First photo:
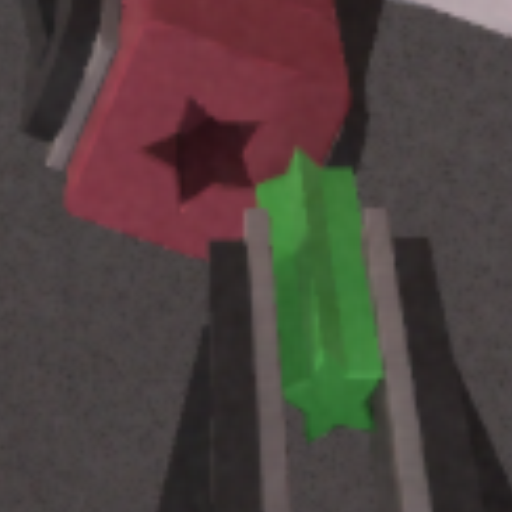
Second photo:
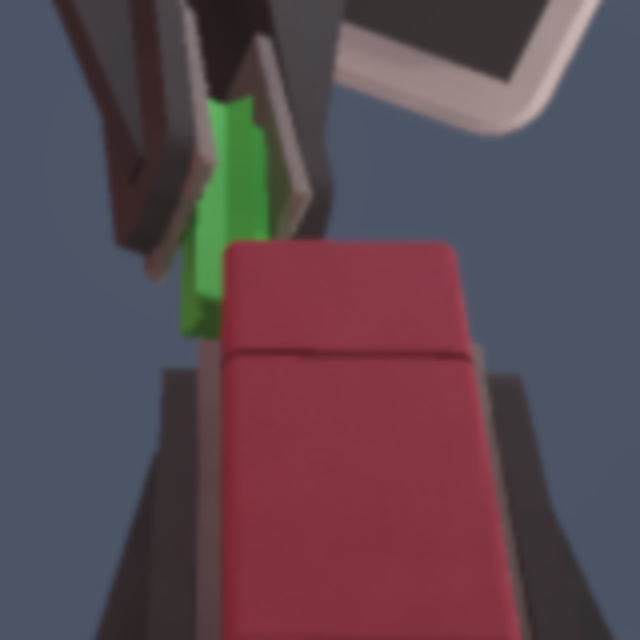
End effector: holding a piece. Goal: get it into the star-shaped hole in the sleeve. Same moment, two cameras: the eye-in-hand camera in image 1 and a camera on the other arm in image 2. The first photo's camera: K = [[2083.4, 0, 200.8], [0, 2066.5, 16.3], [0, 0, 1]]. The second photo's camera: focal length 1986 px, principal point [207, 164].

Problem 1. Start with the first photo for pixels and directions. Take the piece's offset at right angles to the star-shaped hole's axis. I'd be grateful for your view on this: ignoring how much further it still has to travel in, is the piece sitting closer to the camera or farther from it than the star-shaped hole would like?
farther

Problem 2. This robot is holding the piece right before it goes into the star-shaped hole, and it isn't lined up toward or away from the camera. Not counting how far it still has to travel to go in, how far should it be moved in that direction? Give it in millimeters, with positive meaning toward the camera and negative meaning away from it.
+4 mm

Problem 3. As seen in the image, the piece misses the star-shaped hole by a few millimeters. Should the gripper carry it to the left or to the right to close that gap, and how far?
To the left, 8 mm

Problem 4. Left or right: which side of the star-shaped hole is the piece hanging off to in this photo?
right
